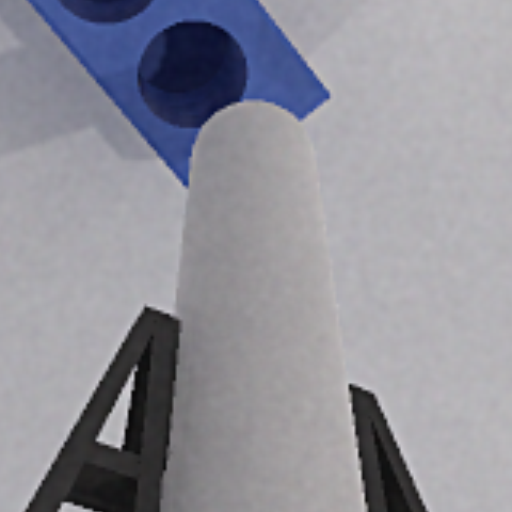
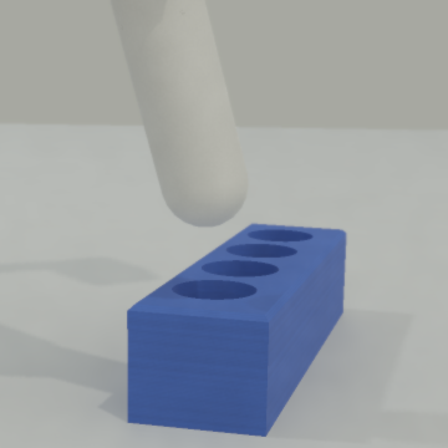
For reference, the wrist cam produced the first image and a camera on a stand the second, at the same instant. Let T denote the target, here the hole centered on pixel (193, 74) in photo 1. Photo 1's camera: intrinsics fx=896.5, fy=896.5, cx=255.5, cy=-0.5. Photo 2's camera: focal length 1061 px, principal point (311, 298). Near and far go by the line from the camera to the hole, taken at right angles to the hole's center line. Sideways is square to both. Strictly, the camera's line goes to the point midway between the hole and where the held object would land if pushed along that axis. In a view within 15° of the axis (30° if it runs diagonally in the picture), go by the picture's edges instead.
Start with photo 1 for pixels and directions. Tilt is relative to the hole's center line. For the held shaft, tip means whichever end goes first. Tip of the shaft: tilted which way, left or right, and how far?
14° to the right
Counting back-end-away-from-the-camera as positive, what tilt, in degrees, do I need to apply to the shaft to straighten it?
-6 degrees
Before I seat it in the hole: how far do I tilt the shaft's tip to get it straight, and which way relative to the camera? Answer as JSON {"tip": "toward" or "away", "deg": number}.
{"tip": "away", "deg": 6}
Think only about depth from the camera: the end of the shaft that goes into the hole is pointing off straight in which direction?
Toward the camera
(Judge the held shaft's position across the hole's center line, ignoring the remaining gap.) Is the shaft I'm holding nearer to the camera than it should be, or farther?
It's farther than it should be.
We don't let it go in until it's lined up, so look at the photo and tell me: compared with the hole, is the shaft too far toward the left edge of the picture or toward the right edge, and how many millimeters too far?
Toward the right edge, 5 mm
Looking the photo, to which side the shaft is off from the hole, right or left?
Right
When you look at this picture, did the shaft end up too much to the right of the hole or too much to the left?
right
